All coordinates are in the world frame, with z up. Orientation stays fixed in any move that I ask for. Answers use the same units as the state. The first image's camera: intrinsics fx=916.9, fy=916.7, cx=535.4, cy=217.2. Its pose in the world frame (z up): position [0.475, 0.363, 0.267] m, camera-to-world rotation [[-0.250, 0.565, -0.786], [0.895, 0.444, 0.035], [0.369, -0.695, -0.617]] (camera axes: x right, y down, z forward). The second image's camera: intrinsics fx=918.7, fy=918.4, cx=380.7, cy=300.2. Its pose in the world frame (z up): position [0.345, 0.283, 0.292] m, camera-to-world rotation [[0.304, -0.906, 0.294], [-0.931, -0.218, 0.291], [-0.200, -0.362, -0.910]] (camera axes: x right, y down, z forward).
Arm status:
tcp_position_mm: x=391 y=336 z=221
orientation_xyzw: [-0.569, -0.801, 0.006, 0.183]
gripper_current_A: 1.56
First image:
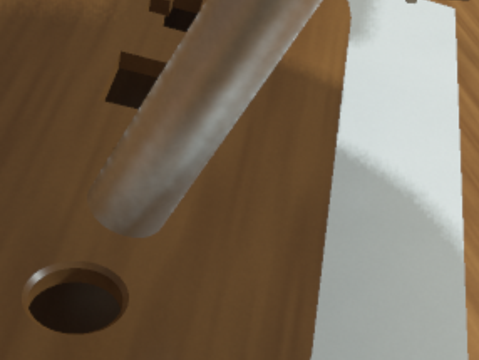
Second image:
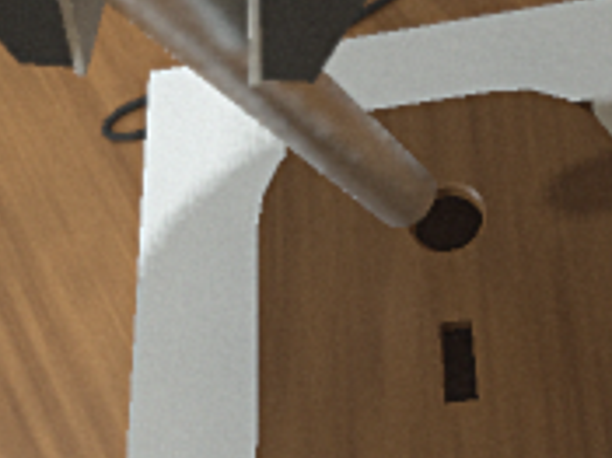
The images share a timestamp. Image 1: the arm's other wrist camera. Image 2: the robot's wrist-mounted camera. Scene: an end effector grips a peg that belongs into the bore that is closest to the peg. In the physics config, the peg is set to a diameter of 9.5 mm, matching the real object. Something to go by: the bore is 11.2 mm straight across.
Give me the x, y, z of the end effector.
x=391 y=336 z=221
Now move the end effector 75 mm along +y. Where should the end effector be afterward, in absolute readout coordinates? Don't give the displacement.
x=391 y=411 z=221
